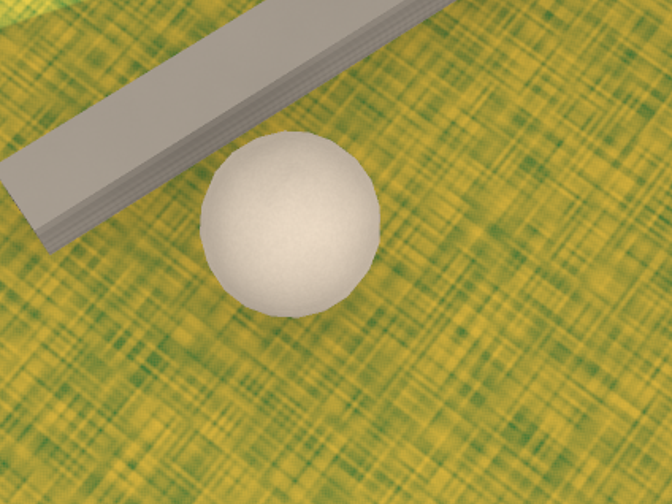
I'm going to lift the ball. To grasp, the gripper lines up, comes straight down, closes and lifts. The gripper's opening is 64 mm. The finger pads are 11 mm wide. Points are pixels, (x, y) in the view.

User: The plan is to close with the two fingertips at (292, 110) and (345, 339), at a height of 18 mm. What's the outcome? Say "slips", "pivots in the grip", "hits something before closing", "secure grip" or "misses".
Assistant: secure grip
